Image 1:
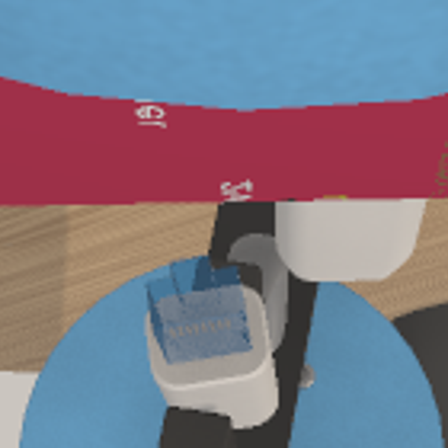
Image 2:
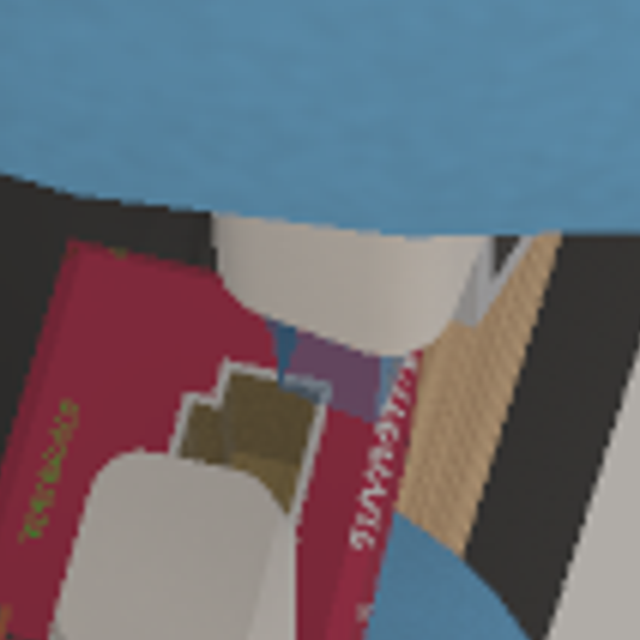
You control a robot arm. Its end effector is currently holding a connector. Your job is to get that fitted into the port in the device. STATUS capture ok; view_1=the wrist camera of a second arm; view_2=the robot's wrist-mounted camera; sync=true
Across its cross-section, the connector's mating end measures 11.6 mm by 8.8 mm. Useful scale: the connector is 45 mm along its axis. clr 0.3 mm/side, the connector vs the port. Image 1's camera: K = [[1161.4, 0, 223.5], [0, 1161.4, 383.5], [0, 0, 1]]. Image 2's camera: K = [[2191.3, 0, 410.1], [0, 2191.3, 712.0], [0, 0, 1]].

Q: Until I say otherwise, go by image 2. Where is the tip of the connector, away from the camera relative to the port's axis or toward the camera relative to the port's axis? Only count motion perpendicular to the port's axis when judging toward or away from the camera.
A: toward
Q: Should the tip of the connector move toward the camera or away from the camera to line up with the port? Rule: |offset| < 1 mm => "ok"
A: away
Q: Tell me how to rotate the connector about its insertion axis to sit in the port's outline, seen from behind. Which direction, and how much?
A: Counterclockwise, 8.5 degrees
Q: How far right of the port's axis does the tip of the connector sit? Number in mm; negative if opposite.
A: 7
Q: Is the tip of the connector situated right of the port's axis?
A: yes
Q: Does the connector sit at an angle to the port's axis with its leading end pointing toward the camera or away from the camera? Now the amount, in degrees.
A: away, 2.1 degrees
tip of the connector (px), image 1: x=194, y=296
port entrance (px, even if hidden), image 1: x=140, y=120
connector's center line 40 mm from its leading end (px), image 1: x=223, y=386
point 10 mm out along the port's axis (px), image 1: x=151, y=166
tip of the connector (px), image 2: x=360, y=329
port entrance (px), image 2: x=257, y=450
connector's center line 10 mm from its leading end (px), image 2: x=363, y=254
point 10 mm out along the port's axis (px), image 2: x=256, y=392
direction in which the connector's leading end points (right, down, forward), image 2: [-0.04, 0.27, 0.96]
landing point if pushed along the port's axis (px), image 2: x=347, y=512
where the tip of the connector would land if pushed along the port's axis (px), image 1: x=172, y=189
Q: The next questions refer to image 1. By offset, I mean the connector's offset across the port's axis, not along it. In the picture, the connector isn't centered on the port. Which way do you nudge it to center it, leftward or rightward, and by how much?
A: Leftward, 2 mm
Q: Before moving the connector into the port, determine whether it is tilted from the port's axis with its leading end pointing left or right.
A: left
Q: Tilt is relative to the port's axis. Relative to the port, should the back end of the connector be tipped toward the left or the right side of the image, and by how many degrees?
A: Toward the left side, 2.4 degrees
